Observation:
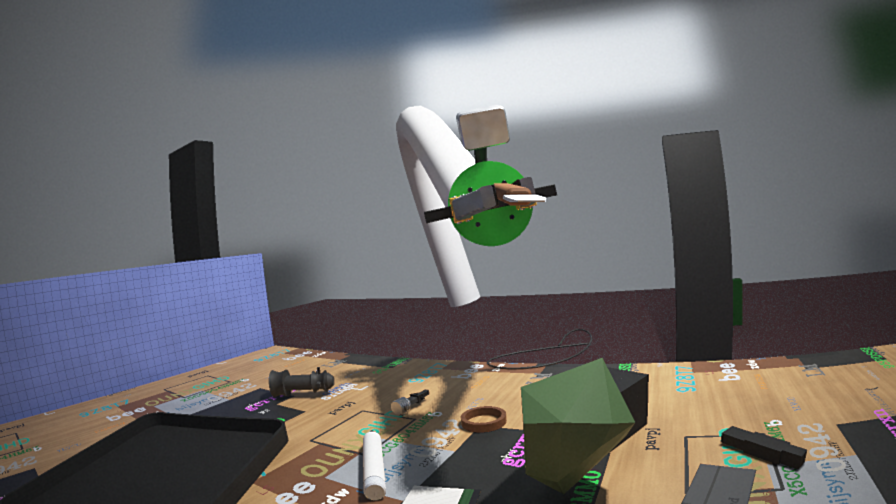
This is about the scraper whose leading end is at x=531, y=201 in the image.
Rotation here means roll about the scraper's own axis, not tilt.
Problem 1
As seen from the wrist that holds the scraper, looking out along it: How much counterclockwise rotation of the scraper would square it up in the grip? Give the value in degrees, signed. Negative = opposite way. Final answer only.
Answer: -11

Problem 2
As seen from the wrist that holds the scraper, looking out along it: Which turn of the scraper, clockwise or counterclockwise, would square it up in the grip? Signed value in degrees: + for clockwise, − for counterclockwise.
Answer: 11
